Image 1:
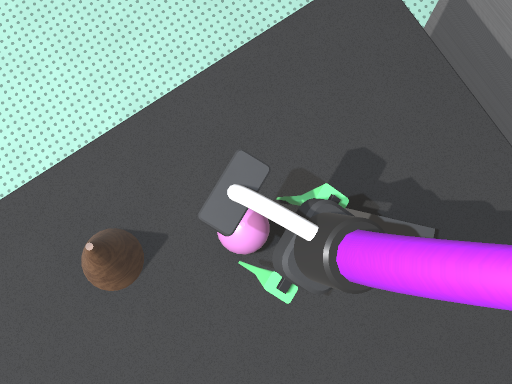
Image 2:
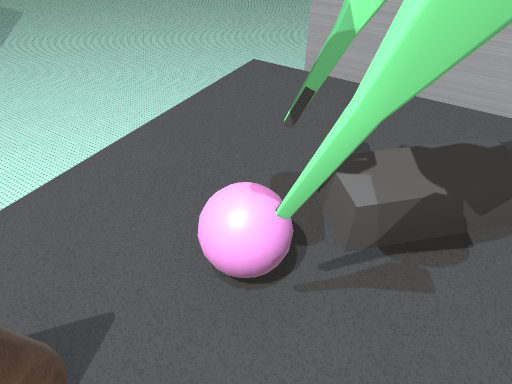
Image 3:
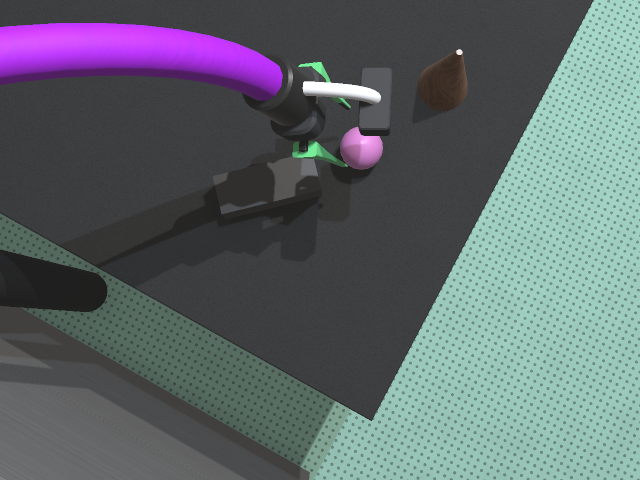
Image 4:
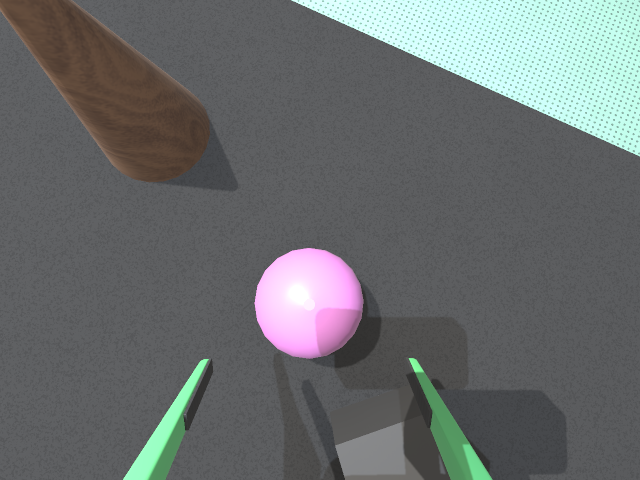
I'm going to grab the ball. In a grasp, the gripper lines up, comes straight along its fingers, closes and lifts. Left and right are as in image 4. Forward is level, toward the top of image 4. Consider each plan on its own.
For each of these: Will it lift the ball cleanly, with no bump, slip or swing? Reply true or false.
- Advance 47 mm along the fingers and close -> true
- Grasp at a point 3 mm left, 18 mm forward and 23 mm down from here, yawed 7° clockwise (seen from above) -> false
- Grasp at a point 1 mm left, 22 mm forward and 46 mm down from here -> true
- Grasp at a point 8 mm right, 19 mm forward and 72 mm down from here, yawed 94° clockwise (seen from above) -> true
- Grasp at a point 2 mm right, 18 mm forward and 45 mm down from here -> true
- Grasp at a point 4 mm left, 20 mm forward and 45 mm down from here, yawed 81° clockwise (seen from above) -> true
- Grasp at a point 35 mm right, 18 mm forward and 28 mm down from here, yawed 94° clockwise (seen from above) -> false
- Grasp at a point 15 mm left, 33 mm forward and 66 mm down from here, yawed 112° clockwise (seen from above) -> false
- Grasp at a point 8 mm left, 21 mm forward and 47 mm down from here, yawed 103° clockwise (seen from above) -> true
